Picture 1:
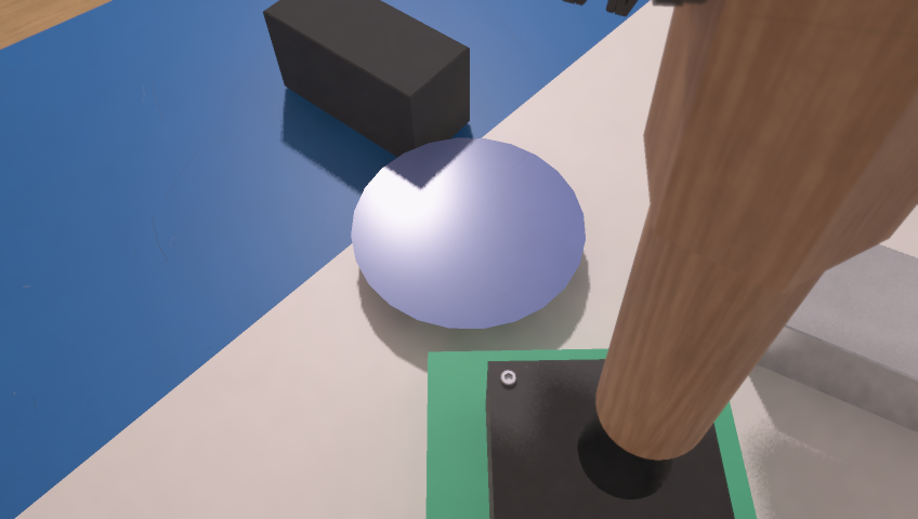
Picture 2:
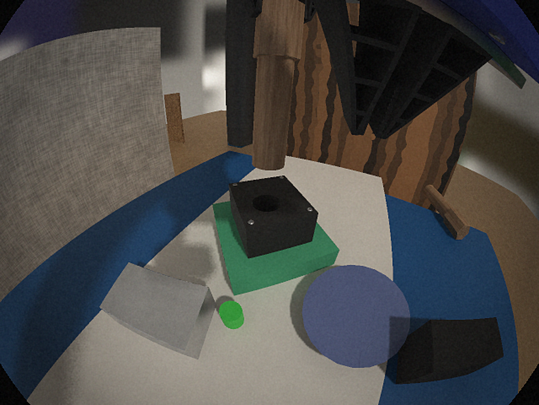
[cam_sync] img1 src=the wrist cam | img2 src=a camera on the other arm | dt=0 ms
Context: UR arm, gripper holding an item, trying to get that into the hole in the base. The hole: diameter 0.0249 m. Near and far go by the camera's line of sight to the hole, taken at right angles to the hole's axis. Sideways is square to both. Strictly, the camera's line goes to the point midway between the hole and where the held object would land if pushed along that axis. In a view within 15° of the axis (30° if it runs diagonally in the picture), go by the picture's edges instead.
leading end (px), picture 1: (651, 404)
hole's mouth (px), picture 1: (625, 451)
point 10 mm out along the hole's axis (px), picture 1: (632, 439)
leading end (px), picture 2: (268, 163)
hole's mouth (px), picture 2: (266, 202)
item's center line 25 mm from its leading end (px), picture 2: (270, 131)
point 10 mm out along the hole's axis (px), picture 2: (266, 192)
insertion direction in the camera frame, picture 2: [-0.03, 0.83, 0.55]
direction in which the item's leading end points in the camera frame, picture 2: [-0.07, 0.84, 0.54]
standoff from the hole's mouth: 3.5 cm
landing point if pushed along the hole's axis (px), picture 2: (267, 202)
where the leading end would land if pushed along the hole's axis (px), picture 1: (622, 453)
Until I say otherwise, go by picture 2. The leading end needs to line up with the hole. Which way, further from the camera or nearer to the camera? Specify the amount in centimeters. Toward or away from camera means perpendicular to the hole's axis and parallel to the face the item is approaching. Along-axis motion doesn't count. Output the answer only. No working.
0.1 cm nearer
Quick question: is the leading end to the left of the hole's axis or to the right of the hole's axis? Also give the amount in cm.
0.1 cm right
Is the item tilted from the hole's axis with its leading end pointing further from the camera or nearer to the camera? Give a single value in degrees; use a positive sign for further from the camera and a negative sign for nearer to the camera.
-1
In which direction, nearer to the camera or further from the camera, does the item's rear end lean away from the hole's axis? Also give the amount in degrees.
1° further
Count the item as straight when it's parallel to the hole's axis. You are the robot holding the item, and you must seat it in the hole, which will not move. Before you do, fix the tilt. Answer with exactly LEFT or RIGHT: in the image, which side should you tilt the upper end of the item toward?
LEFT
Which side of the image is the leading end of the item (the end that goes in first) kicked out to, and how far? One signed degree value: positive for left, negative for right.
2°
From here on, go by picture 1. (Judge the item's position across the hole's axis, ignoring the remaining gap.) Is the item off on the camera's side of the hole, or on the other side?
the camera's side
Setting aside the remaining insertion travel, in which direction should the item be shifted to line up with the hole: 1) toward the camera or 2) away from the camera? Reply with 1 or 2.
2
